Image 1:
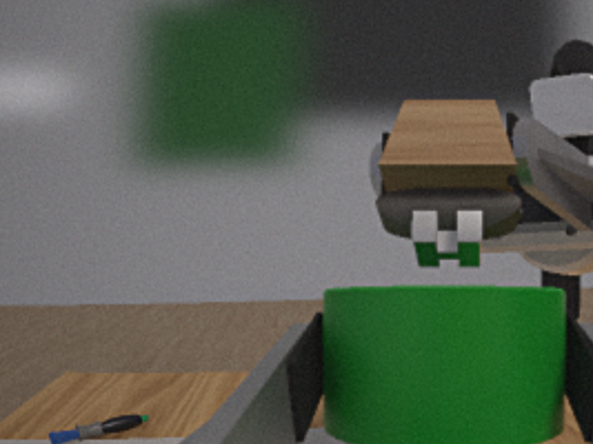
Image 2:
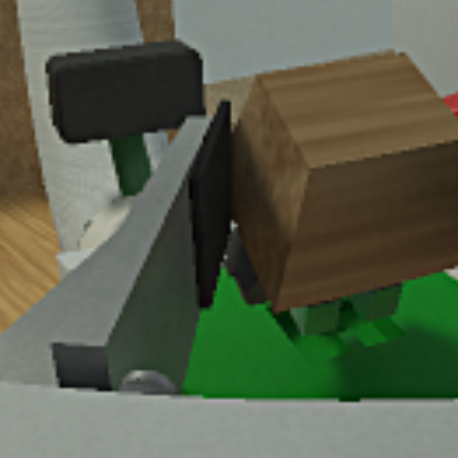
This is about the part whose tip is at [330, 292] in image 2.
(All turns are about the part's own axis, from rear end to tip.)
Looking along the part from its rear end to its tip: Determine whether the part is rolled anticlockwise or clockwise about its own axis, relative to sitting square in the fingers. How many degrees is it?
23.2° anticlockwise
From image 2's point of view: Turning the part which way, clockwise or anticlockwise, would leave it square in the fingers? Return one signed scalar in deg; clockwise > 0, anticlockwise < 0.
23.2
